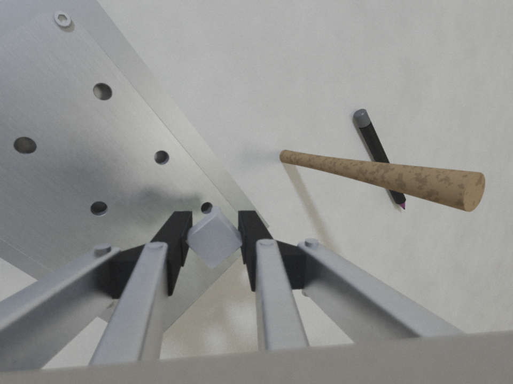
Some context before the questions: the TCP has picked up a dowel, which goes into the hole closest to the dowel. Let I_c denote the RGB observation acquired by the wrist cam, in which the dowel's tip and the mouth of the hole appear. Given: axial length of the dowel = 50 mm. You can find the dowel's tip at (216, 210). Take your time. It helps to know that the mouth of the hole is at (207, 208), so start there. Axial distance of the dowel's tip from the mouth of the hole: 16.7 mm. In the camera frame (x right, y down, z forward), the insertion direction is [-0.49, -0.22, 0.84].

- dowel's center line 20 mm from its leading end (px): (215, 220)
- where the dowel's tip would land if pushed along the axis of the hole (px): (206, 202)
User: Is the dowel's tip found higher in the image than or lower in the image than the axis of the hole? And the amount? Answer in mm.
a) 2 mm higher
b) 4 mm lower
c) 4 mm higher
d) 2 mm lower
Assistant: c
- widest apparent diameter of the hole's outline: 12 px
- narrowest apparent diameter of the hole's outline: 11 px
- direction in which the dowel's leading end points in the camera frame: [-0.14, -0.20, 0.97]
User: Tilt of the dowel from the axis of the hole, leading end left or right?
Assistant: right
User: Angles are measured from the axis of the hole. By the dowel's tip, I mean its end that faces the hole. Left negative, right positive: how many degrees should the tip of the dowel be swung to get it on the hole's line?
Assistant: -22°
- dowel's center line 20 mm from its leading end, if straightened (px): (230, 220)
